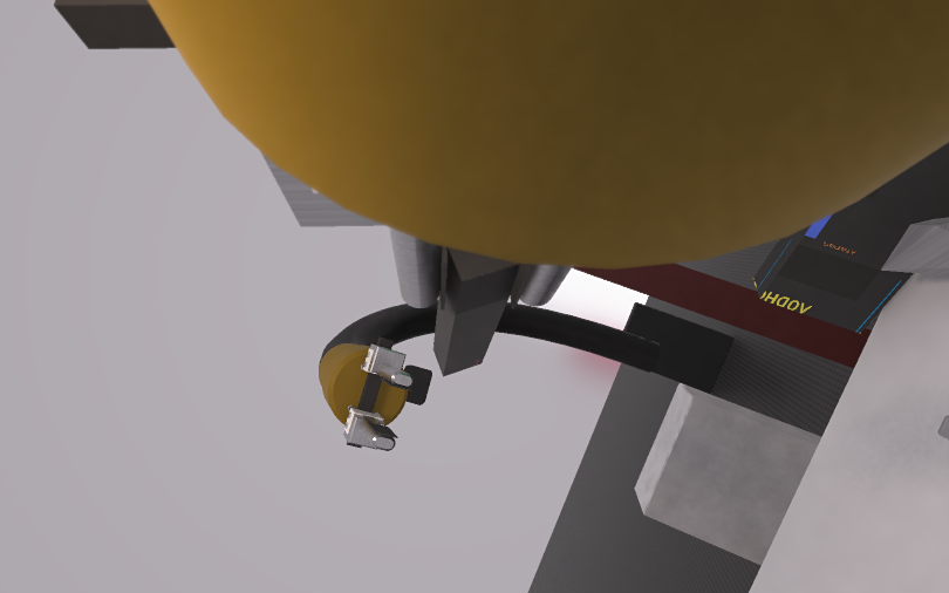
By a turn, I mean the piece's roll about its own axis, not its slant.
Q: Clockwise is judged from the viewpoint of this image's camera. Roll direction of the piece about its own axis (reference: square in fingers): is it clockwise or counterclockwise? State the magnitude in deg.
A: counterclockwise, 18 deg
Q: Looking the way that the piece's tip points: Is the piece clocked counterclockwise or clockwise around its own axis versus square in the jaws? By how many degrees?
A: counterclockwise, 18 deg
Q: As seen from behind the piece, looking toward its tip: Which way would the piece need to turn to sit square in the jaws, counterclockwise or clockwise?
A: clockwise
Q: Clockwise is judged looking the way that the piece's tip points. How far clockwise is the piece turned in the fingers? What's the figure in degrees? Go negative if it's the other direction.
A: -18
